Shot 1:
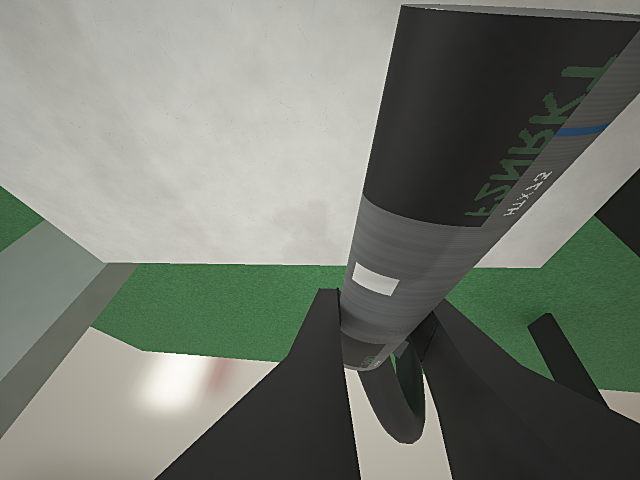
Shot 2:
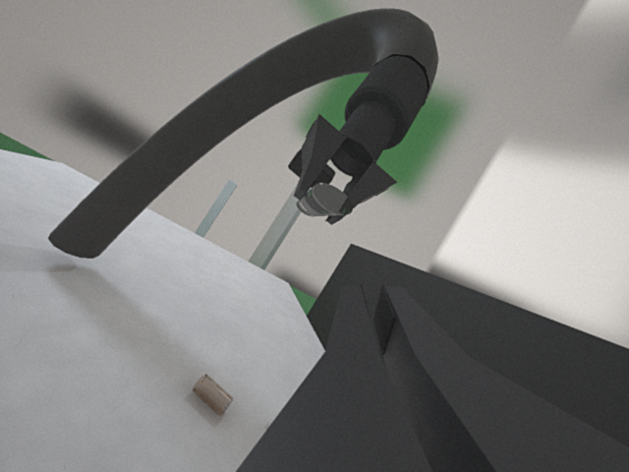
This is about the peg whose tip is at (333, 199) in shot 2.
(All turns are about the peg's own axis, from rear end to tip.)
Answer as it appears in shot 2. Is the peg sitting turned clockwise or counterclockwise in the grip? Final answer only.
counterclockwise

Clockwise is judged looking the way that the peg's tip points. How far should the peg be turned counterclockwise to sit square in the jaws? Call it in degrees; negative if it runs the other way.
4
